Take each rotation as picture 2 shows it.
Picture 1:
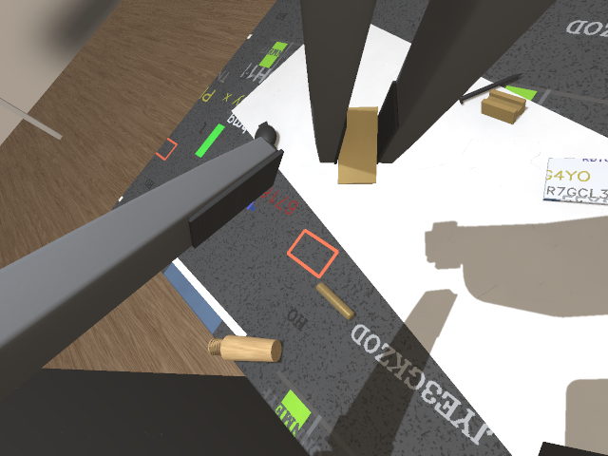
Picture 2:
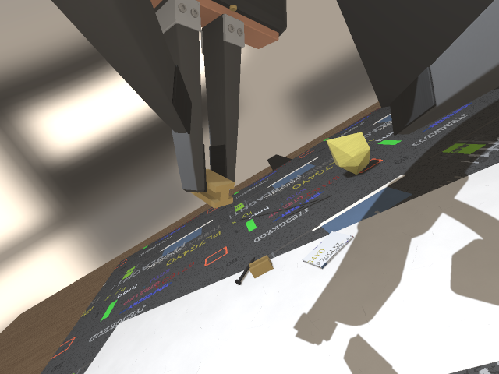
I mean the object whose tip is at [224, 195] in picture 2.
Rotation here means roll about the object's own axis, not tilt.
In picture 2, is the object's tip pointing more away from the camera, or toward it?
Toward
